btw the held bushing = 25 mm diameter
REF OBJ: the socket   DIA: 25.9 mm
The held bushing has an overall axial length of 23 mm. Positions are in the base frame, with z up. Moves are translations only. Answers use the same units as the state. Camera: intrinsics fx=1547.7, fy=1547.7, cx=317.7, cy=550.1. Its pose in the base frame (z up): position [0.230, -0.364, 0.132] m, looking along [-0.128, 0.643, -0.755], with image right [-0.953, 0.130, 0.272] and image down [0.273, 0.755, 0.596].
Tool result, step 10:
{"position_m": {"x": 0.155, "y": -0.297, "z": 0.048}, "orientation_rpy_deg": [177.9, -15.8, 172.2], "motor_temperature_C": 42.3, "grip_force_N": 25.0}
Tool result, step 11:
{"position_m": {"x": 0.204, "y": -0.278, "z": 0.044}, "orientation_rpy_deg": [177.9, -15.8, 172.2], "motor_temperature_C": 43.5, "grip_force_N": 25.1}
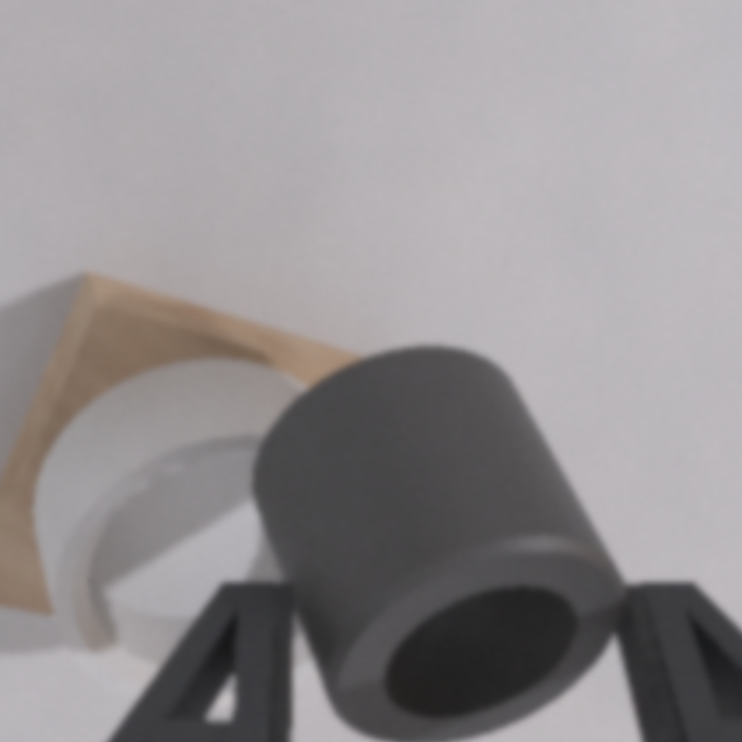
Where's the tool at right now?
{"x": 0.204, "y": -0.278, "z": 0.044}

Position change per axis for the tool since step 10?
{"x": 0.049, "y": 0.019, "z": -0.004}

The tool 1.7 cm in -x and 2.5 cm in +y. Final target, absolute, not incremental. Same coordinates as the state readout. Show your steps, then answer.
Now at {"x": 0.204, "y": -0.278, "z": 0.044}
Move by {"x": -0.017, "y": 0.025, "z": 0.000}
x: 0.204 - 0.017 = 0.187
y: -0.278 + 0.025 = -0.253
z: 0.044 + 0.000 = 0.044
So: {"x": 0.187, "y": -0.253, "z": 0.044}

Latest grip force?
25.1 N
